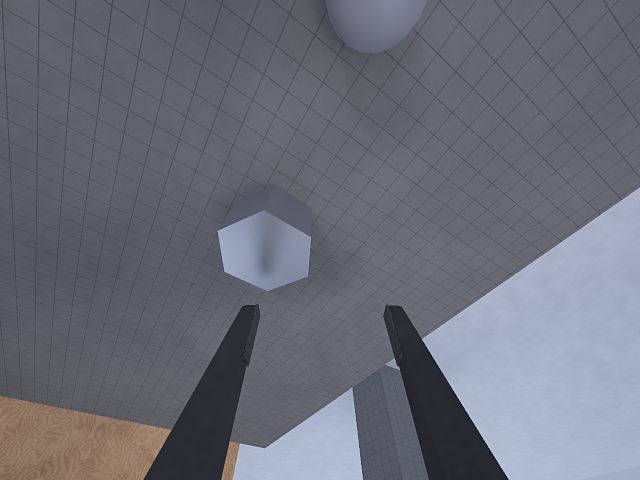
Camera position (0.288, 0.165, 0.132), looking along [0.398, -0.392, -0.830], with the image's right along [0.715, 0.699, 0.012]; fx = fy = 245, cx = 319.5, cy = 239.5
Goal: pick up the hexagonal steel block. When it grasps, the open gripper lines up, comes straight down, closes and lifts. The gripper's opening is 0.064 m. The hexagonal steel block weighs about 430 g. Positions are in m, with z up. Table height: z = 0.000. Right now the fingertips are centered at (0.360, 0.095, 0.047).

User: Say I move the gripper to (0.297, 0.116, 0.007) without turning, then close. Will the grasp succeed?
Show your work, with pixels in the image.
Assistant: Open fingertips: (200, 172) and (325, 173)
Their height above the table: 0.007 m
Way in: clear.
Between the pads: nothing. They close 0.004 m to the side of it.
Answer: No.

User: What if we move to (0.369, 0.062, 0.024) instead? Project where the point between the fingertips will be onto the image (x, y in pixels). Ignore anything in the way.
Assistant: (296, 312)

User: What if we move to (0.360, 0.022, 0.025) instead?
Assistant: (248, 335)
